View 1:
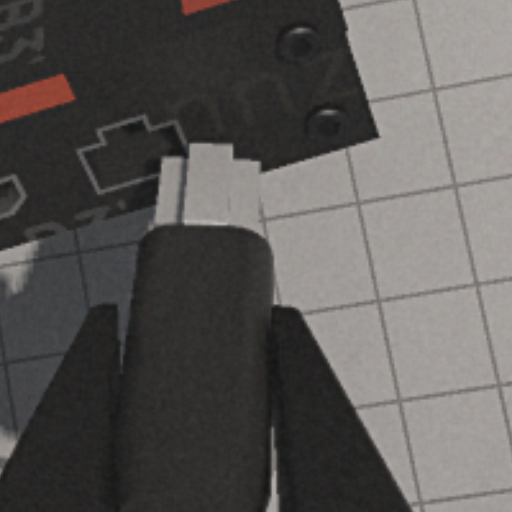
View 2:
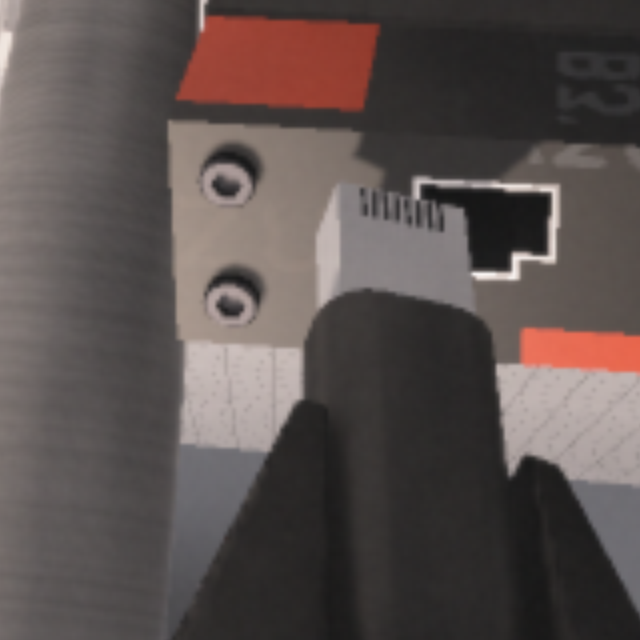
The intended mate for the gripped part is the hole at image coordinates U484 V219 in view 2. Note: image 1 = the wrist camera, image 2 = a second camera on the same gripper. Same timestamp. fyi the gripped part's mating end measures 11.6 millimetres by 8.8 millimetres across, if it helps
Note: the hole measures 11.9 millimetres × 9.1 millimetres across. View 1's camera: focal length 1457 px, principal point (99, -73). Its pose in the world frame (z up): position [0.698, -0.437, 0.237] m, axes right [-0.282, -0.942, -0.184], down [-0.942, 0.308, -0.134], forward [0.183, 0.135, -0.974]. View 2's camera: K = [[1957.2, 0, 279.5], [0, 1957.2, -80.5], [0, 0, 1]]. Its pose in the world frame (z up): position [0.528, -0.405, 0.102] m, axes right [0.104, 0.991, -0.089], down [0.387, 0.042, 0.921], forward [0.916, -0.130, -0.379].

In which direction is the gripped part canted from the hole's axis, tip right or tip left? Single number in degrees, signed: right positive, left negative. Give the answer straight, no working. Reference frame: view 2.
-8

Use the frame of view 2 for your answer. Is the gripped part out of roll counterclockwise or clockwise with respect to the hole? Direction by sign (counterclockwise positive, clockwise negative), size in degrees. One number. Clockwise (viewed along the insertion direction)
-17

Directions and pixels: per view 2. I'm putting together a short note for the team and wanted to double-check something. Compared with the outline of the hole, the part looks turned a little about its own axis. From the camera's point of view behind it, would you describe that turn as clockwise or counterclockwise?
Clockwise

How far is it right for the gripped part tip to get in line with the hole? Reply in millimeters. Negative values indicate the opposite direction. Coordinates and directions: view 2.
8

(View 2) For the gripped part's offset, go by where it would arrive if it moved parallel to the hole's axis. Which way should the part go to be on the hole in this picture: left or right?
right

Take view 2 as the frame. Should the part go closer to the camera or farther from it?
Farther

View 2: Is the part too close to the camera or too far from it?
Too close

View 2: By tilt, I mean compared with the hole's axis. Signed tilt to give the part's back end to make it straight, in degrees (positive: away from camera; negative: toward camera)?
-8°

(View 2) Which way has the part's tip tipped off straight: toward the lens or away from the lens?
Toward the lens, by 8°.
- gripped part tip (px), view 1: (211, 180)
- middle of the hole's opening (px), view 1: (136, 157)
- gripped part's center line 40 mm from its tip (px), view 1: (193, 433)
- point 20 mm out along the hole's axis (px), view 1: (151, 279)
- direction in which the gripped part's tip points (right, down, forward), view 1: [0.11, -0.46, 0.88]
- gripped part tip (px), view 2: (389, 220)
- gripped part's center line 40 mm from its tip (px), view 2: (412, 596)
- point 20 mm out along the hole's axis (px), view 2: (474, 353)
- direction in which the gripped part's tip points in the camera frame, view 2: [0.01, -0.54, 0.84]
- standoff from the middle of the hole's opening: 5 mm
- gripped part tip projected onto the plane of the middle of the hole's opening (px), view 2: (394, 190)
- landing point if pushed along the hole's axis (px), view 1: (206, 152)

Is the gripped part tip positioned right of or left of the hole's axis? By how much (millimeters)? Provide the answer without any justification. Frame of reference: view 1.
right, 9 mm
